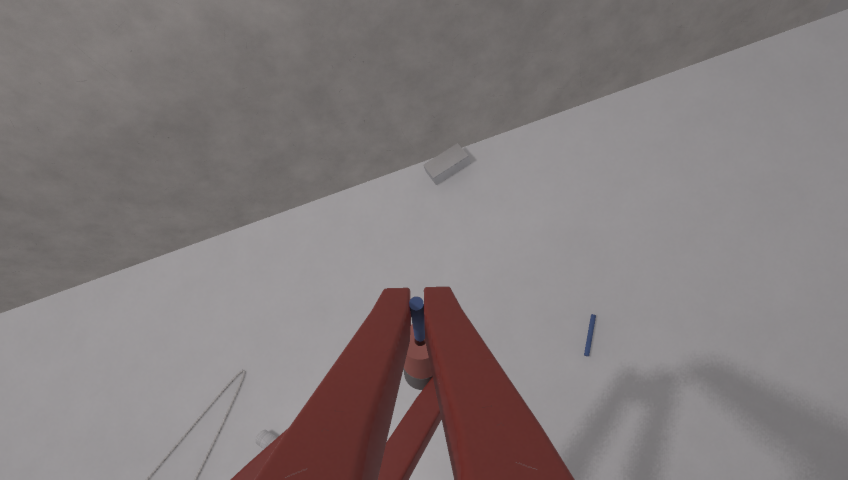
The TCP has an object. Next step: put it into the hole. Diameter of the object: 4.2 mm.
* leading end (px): (420, 335)
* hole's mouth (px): (420, 340)
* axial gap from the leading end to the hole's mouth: 3.4 mm
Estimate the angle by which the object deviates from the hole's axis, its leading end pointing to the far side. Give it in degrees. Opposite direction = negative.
14.4
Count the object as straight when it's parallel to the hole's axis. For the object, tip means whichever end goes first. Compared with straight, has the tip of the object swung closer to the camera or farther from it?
farther
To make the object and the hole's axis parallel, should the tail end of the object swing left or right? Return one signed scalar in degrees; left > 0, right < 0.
-0.8
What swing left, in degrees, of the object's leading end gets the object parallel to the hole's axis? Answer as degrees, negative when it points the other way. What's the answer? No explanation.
0.8
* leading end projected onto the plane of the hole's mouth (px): (420, 340)
